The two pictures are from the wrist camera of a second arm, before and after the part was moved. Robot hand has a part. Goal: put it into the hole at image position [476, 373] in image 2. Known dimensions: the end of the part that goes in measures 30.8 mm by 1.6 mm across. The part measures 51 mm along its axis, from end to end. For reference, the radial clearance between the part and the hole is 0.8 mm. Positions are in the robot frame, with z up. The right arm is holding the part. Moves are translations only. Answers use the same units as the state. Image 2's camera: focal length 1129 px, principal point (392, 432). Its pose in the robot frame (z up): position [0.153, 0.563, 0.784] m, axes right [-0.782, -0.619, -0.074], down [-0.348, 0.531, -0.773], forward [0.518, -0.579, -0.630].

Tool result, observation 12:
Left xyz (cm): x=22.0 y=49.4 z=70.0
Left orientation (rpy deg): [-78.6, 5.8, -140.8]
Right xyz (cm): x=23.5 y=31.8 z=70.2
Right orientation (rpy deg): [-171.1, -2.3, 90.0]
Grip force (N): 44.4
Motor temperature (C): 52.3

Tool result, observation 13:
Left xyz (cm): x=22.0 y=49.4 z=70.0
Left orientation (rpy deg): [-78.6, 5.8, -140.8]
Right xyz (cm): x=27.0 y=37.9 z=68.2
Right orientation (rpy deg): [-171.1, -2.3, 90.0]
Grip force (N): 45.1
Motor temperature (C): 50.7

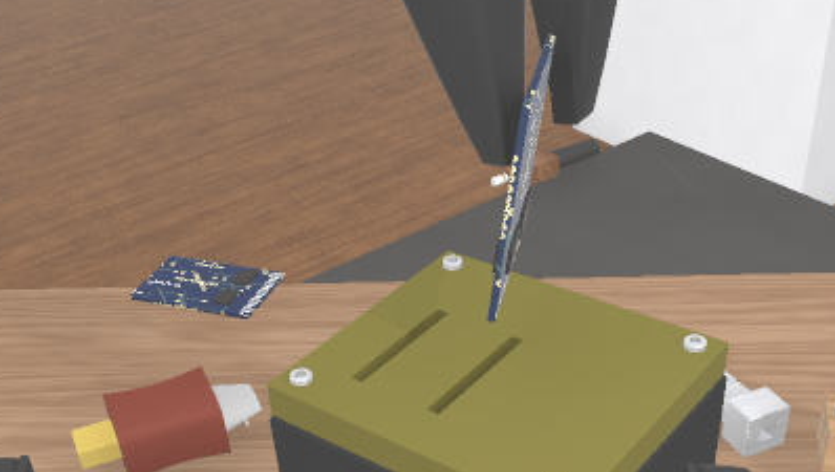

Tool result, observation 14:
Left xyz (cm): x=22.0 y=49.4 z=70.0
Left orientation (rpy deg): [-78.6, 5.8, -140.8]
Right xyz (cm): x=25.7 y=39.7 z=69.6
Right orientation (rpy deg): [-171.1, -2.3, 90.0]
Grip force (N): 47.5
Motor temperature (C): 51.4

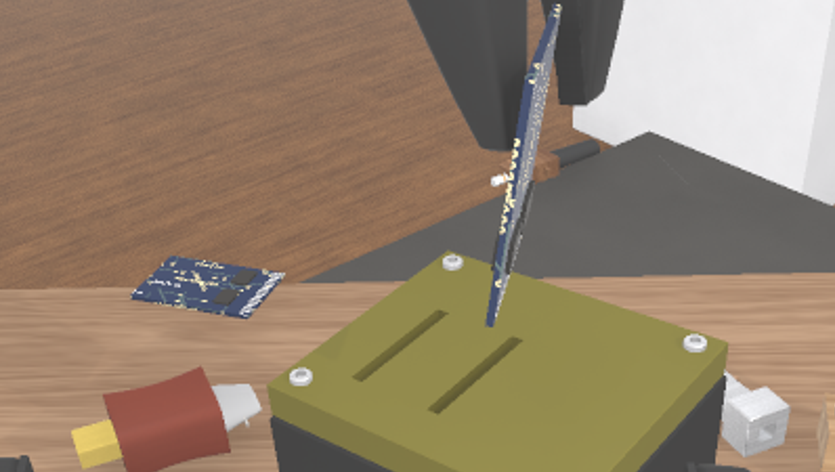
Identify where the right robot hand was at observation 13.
x=27.0 y=37.9 z=68.2
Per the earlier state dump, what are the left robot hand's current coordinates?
x=22.0 y=49.4 z=70.0
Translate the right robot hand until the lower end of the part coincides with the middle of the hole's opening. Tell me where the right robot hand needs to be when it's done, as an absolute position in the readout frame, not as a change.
x=26.5 y=39.7 z=67.0
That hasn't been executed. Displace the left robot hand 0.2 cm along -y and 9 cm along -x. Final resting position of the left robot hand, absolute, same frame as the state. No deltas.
x=13.0 y=49.2 z=70.0
